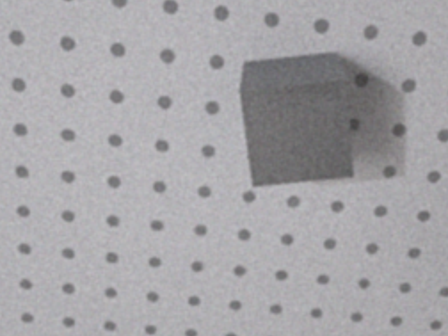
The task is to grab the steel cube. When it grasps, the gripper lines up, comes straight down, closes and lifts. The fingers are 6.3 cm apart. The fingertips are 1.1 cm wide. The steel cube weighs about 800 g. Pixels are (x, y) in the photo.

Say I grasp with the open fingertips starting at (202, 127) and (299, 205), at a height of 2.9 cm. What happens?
It slips out as the fingers close.
